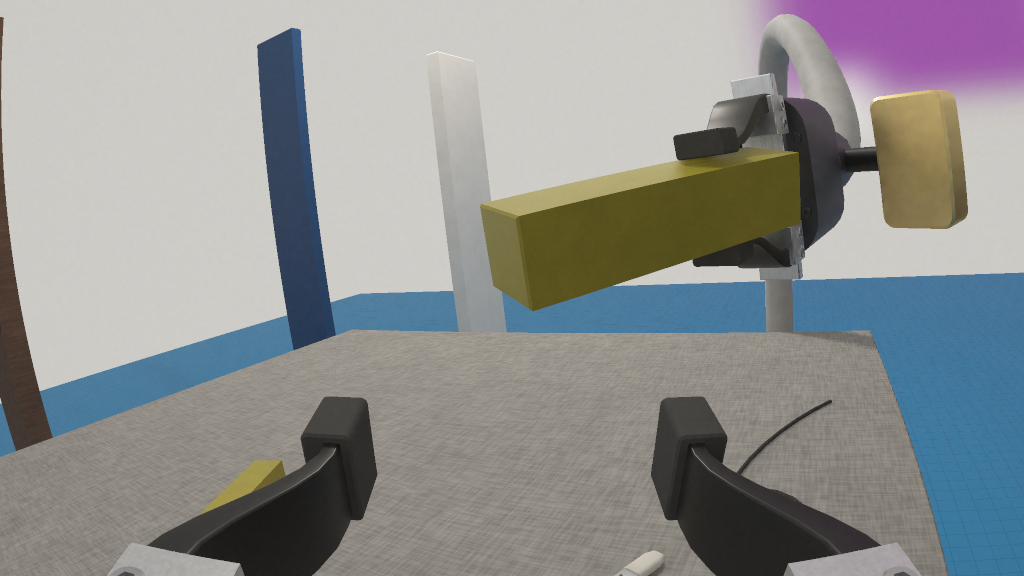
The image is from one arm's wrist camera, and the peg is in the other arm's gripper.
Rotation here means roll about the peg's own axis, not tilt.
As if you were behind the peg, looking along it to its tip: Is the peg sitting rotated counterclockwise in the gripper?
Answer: yes

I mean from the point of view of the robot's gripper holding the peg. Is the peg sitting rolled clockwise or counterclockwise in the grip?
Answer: counterclockwise

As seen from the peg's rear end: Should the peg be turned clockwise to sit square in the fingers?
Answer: yes

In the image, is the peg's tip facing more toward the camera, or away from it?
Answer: toward

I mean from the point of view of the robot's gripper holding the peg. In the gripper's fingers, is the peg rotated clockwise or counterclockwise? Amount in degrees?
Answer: counterclockwise, 9°
